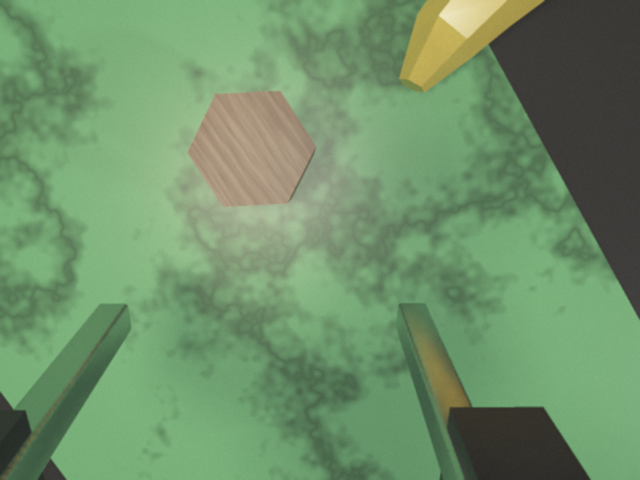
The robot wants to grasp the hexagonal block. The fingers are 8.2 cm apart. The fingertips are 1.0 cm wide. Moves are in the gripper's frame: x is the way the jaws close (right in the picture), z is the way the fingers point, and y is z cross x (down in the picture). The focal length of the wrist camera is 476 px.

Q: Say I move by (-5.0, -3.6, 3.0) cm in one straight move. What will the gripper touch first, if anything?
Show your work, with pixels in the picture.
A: Path of the gripper's tip: (264, 315) to (120, 178)
Height above the table: 5.5 cm to 3.6 cm
After 5.0 cm, a finger hits the hexagonal block at (283, 203).
Answer: The hexagonal block

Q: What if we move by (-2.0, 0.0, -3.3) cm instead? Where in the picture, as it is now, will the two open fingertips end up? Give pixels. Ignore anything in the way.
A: (0, 385) and (337, 384)

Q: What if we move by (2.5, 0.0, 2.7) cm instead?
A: (227, 276) and (451, 276)

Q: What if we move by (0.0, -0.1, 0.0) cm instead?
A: (130, 311) and (396, 311)

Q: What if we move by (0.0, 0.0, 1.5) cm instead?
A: (147, 291) and (388, 291)

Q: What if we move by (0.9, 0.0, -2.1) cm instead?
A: (137, 358) and (442, 356)

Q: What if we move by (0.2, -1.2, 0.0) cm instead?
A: (131, 279) and (404, 279)
